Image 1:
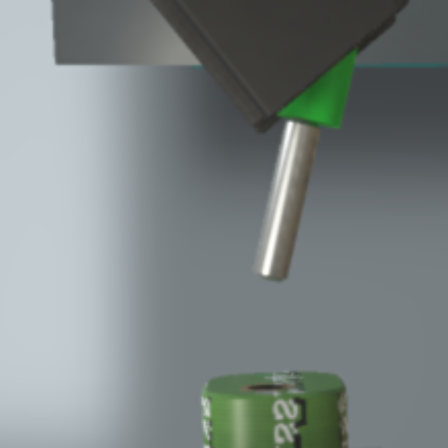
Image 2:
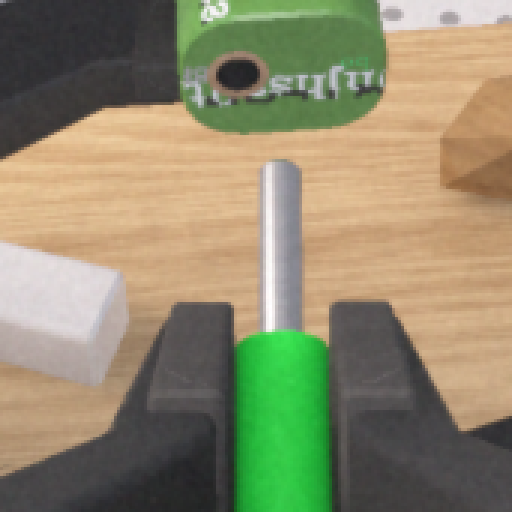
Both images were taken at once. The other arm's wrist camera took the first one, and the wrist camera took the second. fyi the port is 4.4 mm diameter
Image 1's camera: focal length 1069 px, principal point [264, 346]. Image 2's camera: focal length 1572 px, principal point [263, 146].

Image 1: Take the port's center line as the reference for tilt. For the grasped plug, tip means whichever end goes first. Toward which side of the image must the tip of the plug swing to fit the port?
Right
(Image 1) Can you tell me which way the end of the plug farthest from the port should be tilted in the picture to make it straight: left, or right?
Left
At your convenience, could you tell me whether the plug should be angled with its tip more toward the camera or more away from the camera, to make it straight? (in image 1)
Toward
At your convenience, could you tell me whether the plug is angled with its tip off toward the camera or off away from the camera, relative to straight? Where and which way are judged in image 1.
Away
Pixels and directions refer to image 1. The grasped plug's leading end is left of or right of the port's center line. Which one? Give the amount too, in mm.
0.6 mm right
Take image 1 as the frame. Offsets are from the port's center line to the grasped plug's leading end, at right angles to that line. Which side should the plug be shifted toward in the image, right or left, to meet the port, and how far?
Left, 0.6 mm
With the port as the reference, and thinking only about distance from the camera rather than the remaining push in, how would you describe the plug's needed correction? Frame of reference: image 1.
Closer to the camera
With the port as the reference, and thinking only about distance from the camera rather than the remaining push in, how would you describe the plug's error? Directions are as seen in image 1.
Further from the camera than the target
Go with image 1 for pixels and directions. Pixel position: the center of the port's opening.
[267, 387]
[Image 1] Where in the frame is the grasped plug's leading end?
[269, 279]
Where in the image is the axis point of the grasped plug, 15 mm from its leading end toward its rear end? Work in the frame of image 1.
[298, 147]
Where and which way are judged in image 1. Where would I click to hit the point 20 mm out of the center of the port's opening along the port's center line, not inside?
[261, 205]
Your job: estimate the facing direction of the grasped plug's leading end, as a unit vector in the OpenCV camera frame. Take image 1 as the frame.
[-0.21, 0.96, 0.15]
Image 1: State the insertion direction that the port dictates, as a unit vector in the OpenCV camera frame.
[0.03, 1.00, 0.09]
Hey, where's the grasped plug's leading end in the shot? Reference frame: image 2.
[280, 165]
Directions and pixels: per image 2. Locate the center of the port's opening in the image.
[238, 74]
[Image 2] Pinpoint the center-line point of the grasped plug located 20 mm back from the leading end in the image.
[282, 370]
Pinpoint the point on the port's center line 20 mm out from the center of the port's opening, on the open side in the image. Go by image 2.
[248, 230]
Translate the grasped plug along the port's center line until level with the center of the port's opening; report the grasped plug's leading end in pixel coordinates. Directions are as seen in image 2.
[272, 76]
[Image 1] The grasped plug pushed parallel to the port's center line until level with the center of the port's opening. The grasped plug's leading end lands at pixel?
[272, 383]
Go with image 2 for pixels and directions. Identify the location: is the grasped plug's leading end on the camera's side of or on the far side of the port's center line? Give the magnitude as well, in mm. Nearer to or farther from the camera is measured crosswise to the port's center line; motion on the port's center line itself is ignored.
0.7 mm to the far side
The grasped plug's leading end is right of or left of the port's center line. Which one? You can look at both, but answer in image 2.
right
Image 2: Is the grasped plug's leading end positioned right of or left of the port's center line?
right
